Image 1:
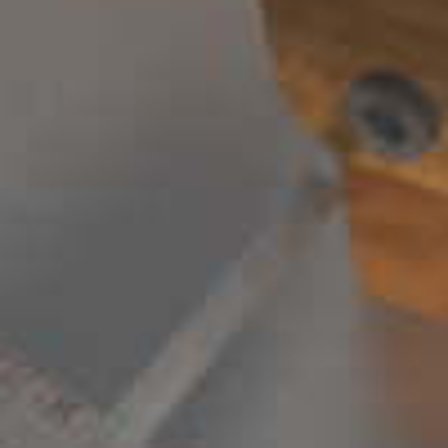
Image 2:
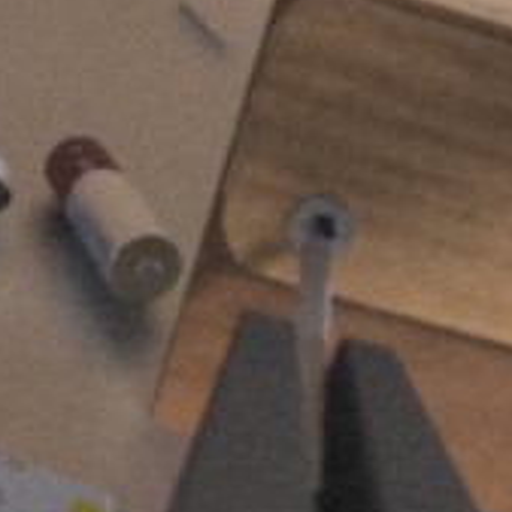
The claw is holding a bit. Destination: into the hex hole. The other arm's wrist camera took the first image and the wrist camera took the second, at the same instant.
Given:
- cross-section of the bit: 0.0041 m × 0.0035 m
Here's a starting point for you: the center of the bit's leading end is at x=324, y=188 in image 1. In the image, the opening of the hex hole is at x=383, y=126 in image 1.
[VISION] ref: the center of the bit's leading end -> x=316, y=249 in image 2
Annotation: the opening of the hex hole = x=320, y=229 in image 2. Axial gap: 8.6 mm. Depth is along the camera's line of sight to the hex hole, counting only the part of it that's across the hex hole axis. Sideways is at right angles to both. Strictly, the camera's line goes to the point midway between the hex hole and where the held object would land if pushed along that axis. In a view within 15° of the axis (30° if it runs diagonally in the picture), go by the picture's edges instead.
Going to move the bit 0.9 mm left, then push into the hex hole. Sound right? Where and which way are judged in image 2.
Not yet. That move goes the wrong way. Tilt the bit's back end 3° right, pivoting on its leading end. Shift the bit 0.9 mm right. Then push it straight in.
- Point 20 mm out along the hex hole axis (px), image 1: x=265, y=286
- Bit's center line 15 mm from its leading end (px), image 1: x=224, y=310
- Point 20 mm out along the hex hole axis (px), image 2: x=326, y=284
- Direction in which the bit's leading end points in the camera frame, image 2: [0.05, -0.28, 0.96]
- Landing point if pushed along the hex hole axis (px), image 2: x=314, y=226
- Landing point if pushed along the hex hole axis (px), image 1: x=374, y=122
